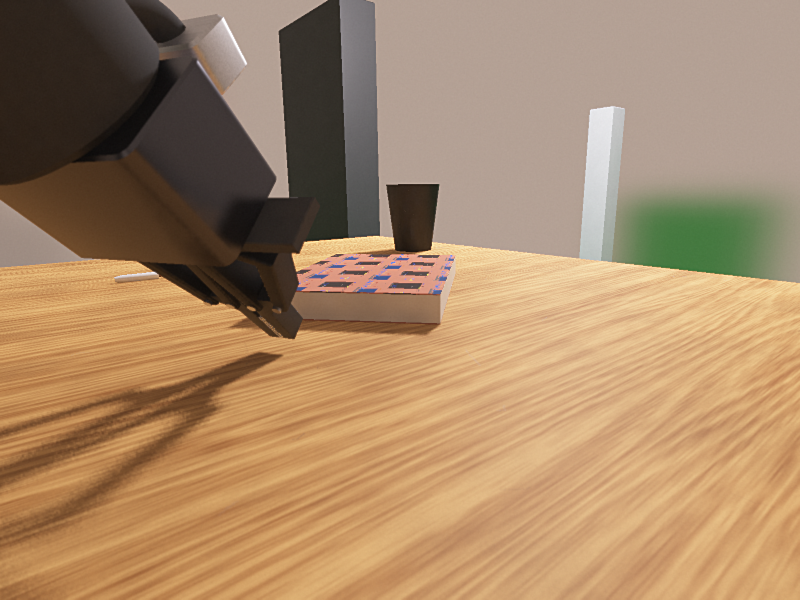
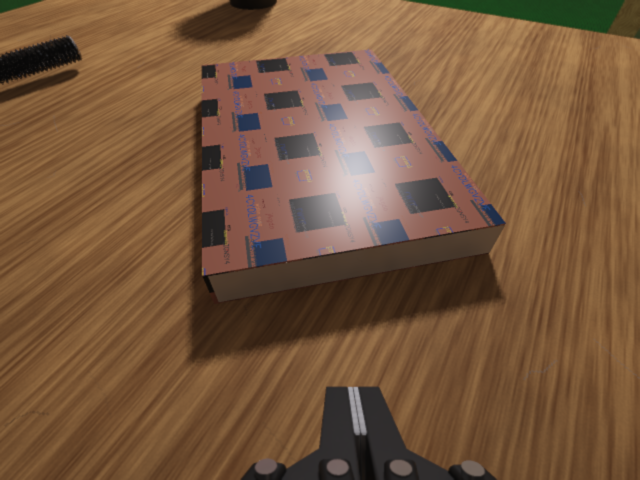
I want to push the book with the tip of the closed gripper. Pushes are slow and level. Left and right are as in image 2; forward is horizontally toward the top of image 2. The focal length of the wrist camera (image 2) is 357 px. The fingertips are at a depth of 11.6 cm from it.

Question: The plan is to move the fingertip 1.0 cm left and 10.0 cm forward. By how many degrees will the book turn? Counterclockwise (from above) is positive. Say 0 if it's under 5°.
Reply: 0

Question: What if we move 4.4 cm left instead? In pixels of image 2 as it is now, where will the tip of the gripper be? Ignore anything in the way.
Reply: (217, 407)

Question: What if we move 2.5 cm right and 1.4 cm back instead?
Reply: (439, 456)
